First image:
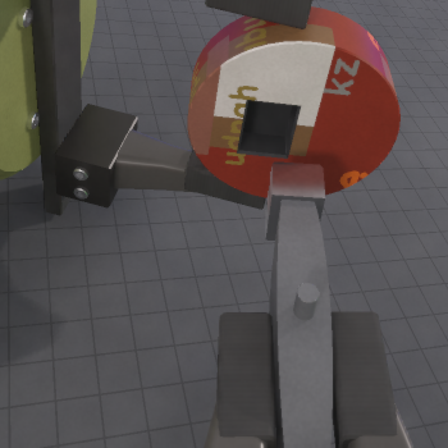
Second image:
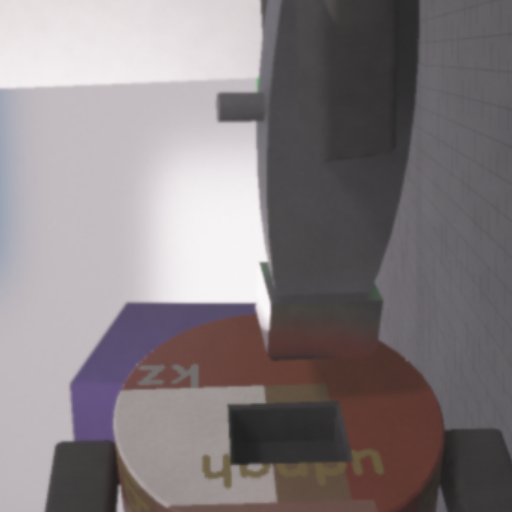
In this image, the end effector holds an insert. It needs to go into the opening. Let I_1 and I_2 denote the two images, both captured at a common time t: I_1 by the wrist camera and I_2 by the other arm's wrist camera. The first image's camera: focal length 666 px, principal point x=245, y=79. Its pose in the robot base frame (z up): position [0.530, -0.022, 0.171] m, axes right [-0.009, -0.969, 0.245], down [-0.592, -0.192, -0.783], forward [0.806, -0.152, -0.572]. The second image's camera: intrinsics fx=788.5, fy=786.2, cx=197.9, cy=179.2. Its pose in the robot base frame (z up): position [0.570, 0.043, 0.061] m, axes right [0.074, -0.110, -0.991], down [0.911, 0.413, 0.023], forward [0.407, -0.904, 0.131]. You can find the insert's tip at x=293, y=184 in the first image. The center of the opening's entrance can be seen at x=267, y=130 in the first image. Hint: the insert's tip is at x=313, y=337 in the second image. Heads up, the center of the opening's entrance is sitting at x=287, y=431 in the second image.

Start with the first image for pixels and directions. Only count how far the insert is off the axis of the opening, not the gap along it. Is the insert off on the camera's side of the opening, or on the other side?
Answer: the other side

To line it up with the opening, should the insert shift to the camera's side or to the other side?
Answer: the camera's side

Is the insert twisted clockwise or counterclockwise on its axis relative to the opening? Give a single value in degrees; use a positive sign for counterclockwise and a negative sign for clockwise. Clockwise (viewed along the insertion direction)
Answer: 4

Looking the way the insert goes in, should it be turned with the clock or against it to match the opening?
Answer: With it

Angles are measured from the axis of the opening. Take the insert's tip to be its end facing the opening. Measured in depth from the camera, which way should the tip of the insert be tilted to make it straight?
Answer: Away from the camera

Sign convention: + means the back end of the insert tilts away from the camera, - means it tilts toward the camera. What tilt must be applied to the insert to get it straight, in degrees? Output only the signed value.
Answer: -2

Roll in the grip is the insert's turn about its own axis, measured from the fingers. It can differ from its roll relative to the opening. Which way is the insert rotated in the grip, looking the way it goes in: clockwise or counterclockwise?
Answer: clockwise
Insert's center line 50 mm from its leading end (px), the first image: x=299, y=388
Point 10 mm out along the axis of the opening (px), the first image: x=268, y=158
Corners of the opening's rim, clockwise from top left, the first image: x=248, y=101, x=298, y=107, x=285, y=156, x=239, y=152
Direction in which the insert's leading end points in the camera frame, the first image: [0.03, -0.65, 0.76]
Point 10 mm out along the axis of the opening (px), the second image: x=287, y=381
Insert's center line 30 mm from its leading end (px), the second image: x=327, y=168
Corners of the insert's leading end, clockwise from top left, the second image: x=261, y=319, x=351, y=315, x=369, y=356, x=271, y=360
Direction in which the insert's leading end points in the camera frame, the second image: [0.00, 0.90, 0.43]
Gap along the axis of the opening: 13.2 mm
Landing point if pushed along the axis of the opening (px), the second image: x=312, y=402
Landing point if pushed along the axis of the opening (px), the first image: x=290, y=146
